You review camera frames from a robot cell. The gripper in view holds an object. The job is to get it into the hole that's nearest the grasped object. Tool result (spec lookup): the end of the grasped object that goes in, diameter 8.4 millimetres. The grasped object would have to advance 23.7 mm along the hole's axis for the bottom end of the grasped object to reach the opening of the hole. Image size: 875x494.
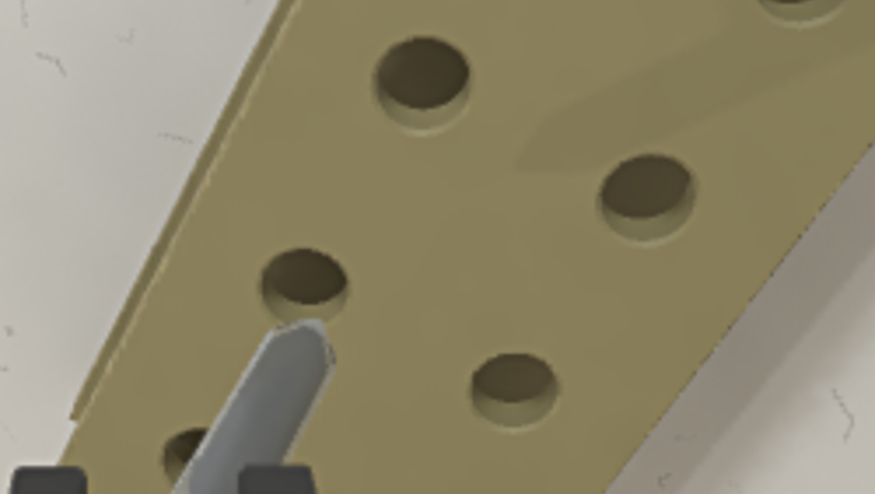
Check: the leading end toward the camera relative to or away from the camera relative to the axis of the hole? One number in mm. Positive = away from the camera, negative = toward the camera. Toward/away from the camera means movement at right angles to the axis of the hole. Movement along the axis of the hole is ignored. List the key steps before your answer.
Leading end at [315, 326], hole at [304, 291]
Gap along the axis ≈ 23.7 mm
Pushed straight in, it lands at [329, 234]
Its miss has a component of 59.3 px toward the camera
Scale that way ≈ 7.26 px/mm
Offset = 59.3 / 7.26 = 8.2 mm
Answer: -8.2
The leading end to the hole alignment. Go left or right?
left
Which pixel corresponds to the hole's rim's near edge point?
[310, 251]
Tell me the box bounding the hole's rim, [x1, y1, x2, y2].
[260, 251, 347, 329]
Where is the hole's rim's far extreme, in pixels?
[298, 329]
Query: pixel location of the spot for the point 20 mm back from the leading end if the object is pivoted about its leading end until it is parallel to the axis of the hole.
[301, 420]
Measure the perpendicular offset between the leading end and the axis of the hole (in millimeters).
8.4
